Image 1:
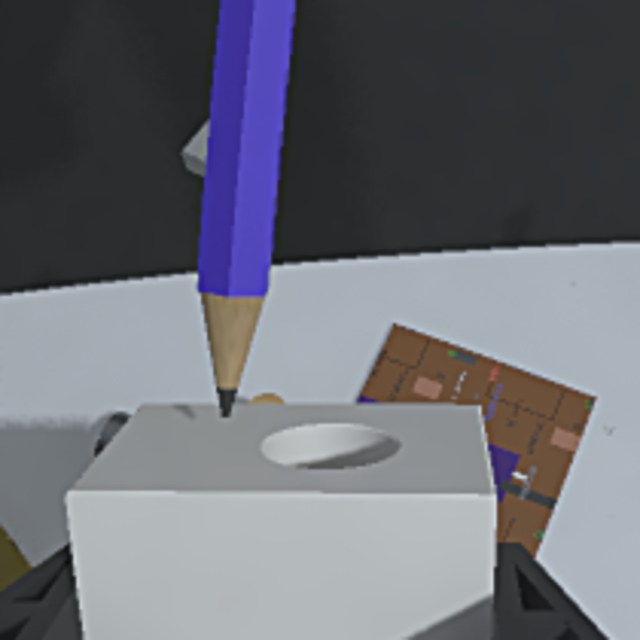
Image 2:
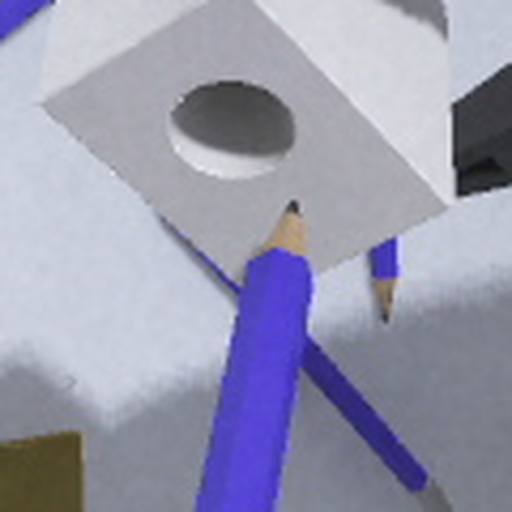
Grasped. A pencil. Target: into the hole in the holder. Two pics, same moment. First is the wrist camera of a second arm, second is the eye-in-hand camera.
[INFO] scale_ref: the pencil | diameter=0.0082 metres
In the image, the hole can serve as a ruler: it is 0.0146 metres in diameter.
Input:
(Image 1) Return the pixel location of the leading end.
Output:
[225, 416]
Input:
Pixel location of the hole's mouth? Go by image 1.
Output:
[330, 445]
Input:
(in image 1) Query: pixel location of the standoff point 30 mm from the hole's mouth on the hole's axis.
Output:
[327, 162]
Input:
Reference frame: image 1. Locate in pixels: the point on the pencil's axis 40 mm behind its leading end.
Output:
[255, 34]
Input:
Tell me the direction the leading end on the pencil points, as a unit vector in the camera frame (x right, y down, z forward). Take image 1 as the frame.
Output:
[-0.11, 0.94, 0.33]
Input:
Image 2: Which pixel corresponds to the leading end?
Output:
[294, 202]
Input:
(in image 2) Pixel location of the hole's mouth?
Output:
[232, 130]
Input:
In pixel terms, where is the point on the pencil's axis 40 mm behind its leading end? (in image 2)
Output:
[250, 431]
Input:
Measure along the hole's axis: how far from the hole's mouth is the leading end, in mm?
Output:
3.3 mm
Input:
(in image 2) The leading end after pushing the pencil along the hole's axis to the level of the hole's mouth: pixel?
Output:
[294, 185]
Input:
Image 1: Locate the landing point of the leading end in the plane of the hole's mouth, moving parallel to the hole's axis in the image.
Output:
[227, 446]
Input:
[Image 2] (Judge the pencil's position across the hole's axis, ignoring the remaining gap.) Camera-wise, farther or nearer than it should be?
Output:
Farther
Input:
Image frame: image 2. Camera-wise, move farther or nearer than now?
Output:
Nearer
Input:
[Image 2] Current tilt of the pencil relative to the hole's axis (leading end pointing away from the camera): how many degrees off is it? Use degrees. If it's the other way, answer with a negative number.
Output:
+3.0
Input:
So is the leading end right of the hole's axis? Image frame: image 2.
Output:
Yes
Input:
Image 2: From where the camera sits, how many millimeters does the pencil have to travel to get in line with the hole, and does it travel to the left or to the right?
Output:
7.8 mm, to the left
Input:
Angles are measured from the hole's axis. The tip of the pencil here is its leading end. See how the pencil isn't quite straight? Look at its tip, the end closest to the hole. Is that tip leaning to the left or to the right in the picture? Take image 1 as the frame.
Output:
Left
